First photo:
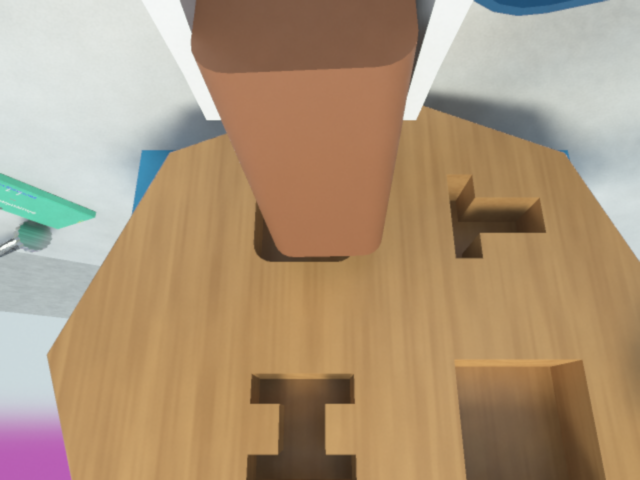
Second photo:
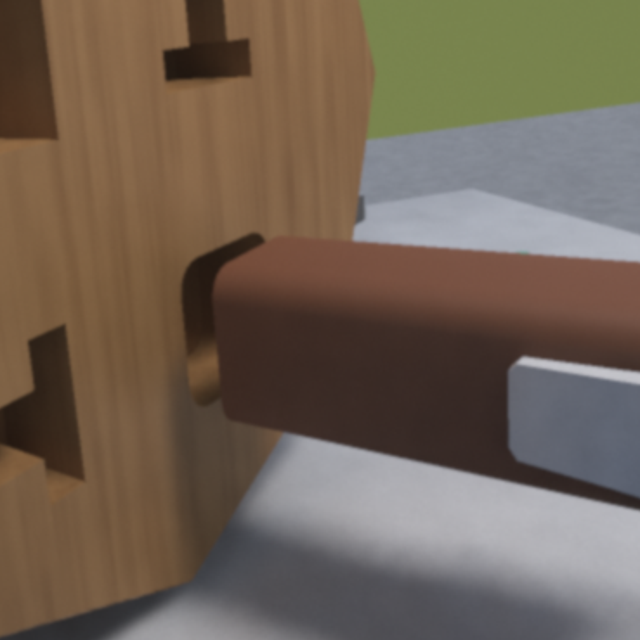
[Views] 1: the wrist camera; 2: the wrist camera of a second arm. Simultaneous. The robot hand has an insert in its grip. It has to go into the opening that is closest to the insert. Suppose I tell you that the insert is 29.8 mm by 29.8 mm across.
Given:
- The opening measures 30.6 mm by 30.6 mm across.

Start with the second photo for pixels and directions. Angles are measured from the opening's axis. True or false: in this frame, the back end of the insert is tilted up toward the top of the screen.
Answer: True
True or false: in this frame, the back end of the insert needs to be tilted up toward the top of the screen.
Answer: False
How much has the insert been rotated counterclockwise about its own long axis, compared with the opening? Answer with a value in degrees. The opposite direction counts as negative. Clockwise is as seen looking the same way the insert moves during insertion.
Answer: 0
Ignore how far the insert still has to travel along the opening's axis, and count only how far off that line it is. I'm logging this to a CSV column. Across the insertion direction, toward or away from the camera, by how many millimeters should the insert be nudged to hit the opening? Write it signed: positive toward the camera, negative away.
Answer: -7
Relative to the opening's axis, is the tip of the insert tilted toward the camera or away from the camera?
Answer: toward
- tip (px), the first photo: (327, 206)
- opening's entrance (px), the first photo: (304, 214)
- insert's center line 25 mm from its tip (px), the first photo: (322, 161)
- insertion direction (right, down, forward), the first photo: [0.00, 0.36, 0.93]
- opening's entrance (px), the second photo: (231, 317)
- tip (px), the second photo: (258, 325)
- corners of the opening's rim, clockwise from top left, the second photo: (178, 265), (266, 226), (275, 360), (192, 416)
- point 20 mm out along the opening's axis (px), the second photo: (318, 332)
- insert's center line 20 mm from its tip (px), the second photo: (359, 339)
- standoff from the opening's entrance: 11 mm
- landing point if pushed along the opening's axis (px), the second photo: (210, 316)
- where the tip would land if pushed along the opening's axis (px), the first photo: (327, 222)
